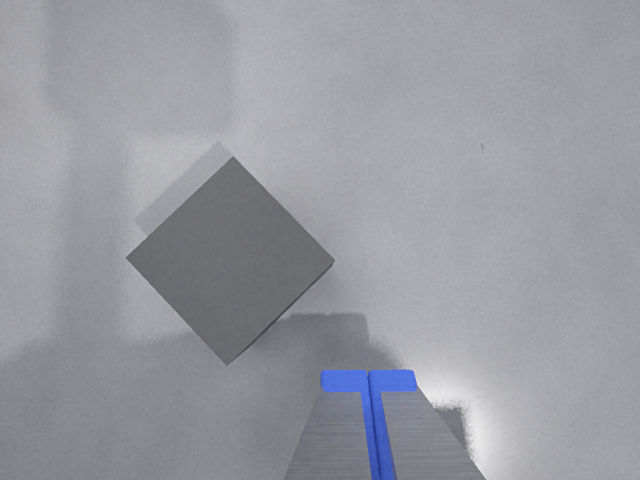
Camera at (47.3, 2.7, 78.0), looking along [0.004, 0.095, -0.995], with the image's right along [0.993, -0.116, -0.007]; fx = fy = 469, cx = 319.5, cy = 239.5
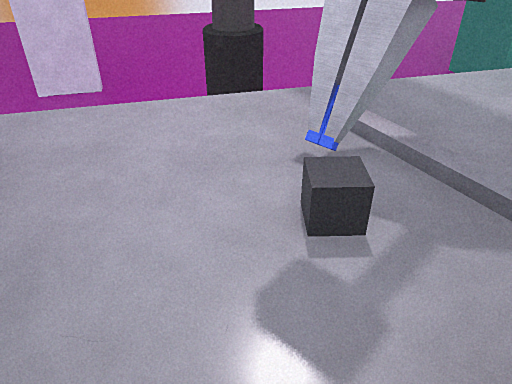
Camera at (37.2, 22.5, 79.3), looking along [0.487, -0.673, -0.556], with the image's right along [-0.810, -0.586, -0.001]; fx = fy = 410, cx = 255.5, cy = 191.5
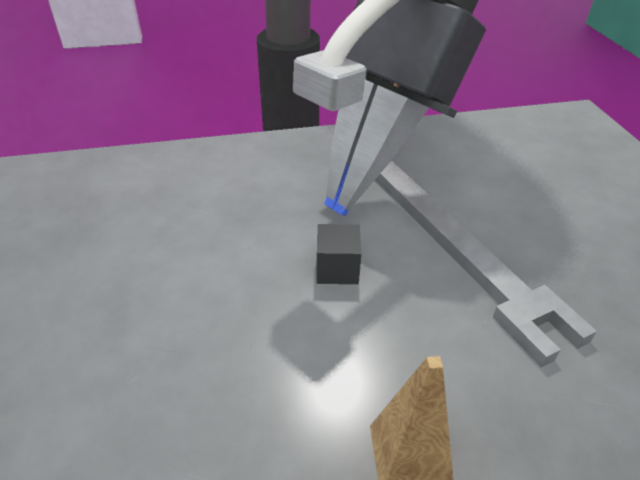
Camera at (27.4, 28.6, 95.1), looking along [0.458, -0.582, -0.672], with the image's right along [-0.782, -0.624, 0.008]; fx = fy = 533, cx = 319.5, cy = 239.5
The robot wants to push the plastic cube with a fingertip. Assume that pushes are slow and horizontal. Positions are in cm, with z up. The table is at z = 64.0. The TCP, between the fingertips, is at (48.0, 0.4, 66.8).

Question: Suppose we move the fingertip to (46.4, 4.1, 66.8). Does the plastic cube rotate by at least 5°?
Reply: Yes

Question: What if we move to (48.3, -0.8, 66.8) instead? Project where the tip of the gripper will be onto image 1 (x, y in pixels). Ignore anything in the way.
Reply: (384, 430)

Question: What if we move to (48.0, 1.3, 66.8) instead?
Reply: (361, 340)
